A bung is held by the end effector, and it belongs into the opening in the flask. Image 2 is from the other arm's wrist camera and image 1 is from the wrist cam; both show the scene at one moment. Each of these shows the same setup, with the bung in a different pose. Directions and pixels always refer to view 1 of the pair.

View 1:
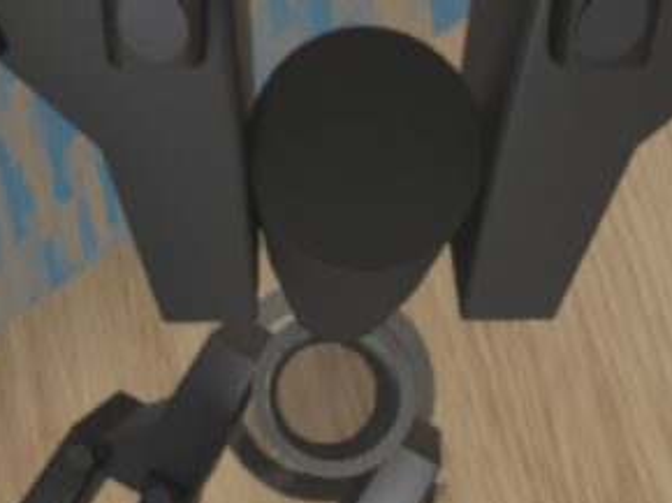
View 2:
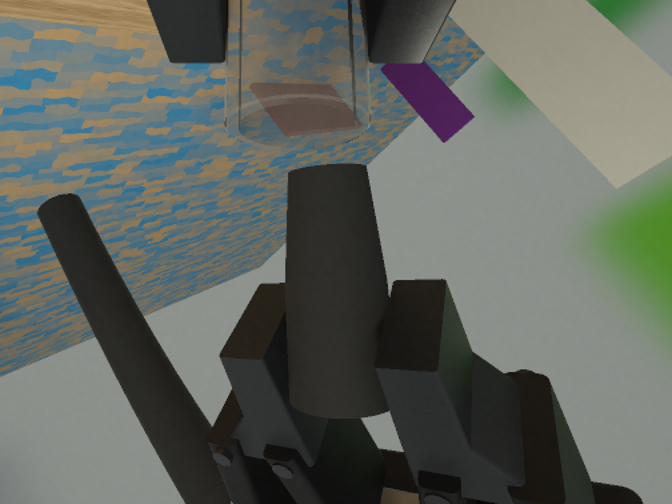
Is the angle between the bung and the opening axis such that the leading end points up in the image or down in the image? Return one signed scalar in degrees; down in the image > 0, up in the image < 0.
8

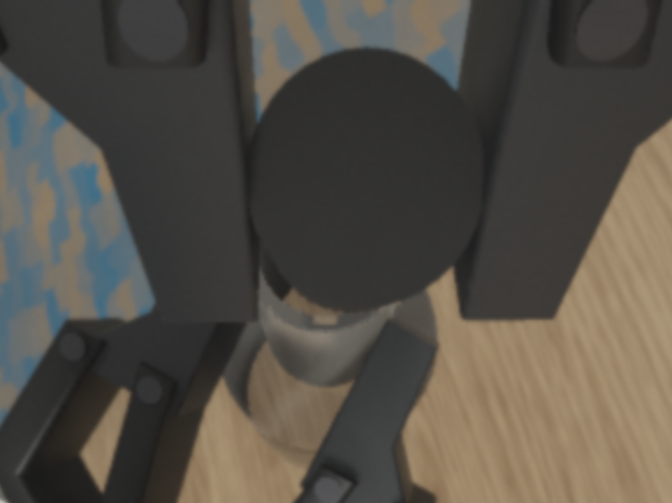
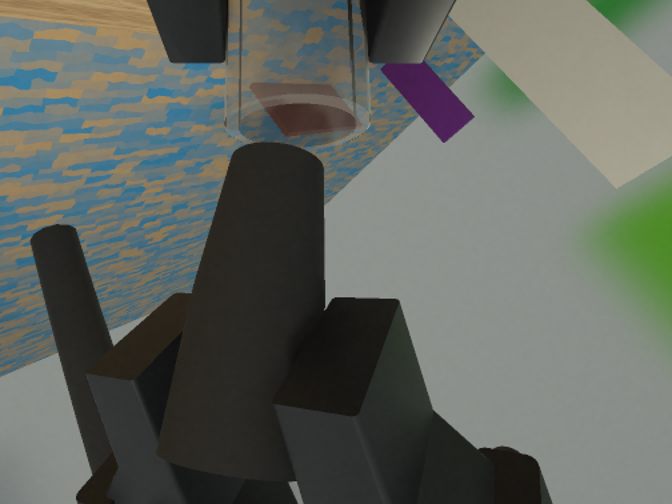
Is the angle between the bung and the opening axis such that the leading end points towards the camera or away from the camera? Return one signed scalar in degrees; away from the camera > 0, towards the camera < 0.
12
